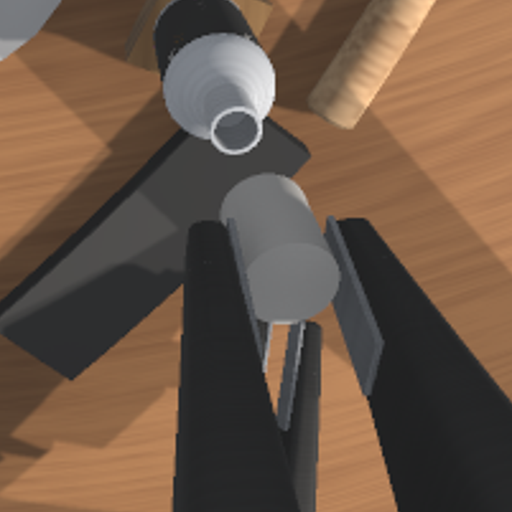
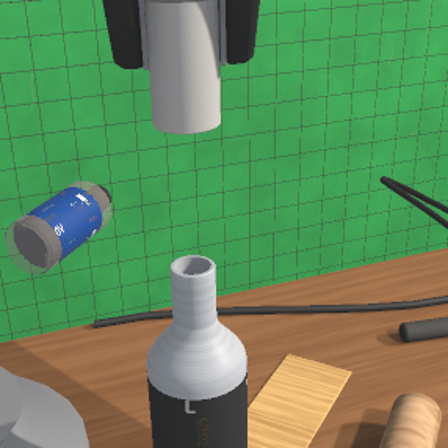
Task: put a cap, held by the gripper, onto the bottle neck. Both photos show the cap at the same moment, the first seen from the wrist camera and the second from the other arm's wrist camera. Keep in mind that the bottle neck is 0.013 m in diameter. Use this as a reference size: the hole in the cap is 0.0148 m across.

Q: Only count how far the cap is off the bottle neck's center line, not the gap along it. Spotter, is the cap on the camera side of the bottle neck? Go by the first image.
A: No
